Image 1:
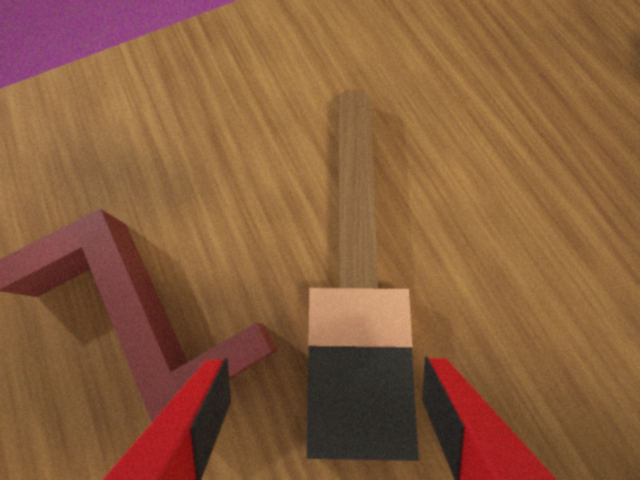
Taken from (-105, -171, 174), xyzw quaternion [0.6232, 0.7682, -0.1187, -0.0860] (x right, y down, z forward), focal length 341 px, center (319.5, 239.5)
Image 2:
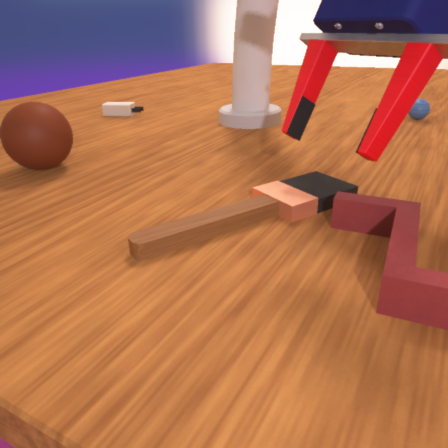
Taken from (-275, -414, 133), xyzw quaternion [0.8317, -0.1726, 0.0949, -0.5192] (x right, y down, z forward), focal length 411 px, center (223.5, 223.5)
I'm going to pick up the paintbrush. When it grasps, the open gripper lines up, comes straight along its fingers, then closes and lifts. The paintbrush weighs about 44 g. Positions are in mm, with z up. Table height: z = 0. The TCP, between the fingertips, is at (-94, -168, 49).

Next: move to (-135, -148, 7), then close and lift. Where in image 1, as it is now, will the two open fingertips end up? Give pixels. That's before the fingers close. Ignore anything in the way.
(316, 291) and (452, 290)

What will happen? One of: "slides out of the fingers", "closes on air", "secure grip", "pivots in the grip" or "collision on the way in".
collision on the way in
